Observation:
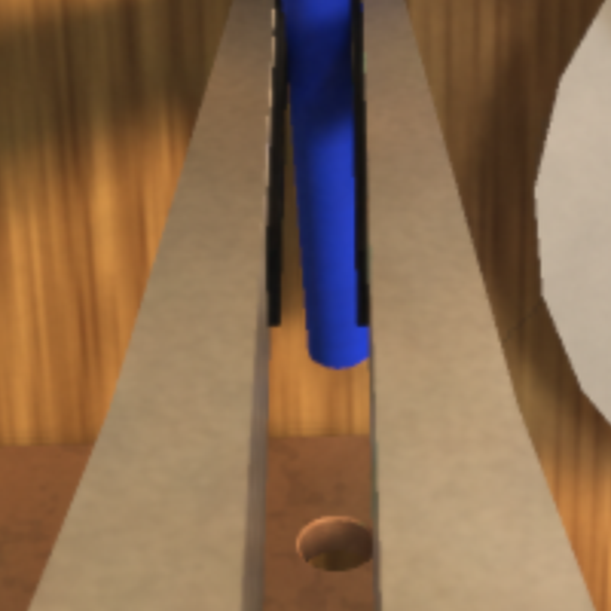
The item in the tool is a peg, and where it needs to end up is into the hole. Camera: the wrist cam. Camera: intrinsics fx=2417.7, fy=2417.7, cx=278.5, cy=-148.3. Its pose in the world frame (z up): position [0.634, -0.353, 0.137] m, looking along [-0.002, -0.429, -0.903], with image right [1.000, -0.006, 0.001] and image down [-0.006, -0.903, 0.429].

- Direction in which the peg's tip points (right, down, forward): [0.07, 0.92, 0.40]
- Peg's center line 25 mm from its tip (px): [317, 21]
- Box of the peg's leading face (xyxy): [308, 334, 371, 371]

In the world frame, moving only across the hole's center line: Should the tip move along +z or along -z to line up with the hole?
+z
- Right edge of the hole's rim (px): [374, 542]

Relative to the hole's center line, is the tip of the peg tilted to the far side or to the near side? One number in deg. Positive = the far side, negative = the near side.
-2

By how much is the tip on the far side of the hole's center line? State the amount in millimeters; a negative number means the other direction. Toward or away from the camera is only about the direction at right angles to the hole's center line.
6.3

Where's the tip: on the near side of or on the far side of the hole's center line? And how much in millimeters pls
Far side, 6.3 mm
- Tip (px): [339, 352]
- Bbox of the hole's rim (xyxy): [299, 517, 374, 569]
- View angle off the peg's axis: 55°

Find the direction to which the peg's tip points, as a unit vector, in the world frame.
[0.06, -1.00, 0.03]

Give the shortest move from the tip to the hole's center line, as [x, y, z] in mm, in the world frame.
[-0.6, 0.0, 6.3]
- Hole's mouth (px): [337, 543]
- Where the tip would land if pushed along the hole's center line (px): [344, 479]

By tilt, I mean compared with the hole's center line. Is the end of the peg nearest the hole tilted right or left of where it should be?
right

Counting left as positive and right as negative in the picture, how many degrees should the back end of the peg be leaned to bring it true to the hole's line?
-2°
